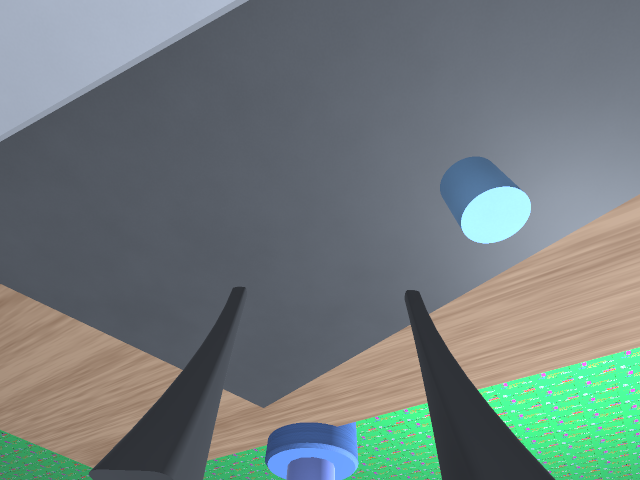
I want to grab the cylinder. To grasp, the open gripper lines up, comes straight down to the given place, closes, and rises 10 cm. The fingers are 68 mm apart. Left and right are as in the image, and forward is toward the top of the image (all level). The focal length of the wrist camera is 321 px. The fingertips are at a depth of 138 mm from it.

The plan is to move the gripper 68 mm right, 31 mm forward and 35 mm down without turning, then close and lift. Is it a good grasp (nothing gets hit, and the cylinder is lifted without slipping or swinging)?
Yes

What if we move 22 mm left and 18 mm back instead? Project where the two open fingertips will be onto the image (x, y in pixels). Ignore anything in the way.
(205, 318) and (352, 321)

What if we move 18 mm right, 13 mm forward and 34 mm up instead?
(273, 336) and (487, 341)

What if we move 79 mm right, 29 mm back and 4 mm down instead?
(415, 330) and (556, 333)

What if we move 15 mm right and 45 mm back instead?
(286, 355) and (420, 358)

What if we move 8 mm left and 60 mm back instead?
(246, 371) and (372, 374)

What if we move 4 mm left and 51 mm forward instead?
(214, 183) and (415, 186)

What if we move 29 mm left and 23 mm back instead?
(192, 325) and (335, 328)
